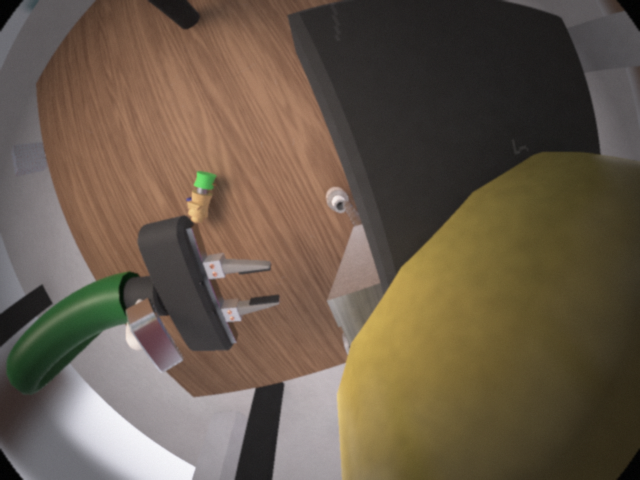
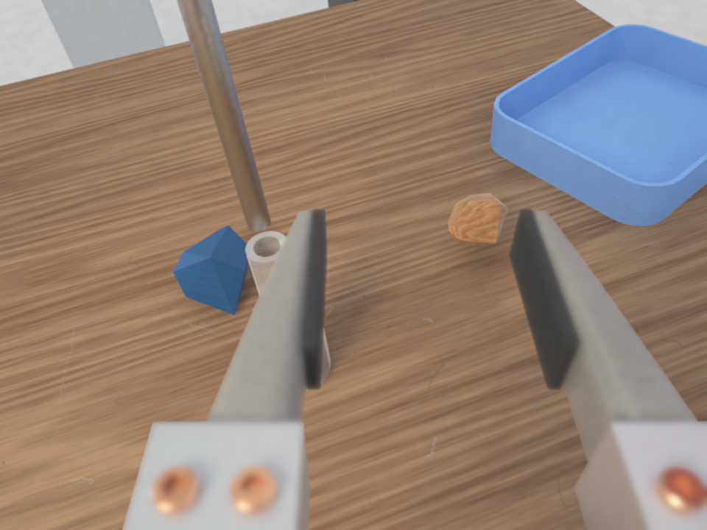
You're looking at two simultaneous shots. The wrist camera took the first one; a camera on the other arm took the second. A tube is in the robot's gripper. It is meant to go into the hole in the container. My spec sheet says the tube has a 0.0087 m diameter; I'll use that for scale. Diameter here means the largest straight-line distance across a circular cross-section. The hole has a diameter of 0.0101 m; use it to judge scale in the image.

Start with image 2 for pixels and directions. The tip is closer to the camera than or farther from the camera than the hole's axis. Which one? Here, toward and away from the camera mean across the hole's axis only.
farther
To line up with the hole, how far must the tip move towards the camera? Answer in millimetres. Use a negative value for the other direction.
+6.5
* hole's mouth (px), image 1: (340, 206)
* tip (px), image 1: (346, 204)
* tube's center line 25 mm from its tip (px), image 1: (349, 208)
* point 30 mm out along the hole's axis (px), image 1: (343, 211)
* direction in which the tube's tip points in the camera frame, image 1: [-0.01, -0.31, 0.95]
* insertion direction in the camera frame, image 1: [0.00, -0.32, 0.95]
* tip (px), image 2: (259, 222)
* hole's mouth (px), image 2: (267, 246)
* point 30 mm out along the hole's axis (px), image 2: (249, 181)
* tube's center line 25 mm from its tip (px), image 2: (243, 167)
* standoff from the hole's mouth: 6.1 mm
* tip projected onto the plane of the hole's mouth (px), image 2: (262, 234)
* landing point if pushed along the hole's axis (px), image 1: (345, 203)
